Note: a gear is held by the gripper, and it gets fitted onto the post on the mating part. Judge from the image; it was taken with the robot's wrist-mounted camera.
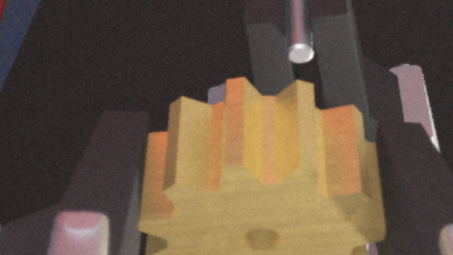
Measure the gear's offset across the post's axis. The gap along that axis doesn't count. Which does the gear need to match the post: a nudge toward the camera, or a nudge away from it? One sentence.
It needs a nudge away from the camera.
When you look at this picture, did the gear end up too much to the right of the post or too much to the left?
left
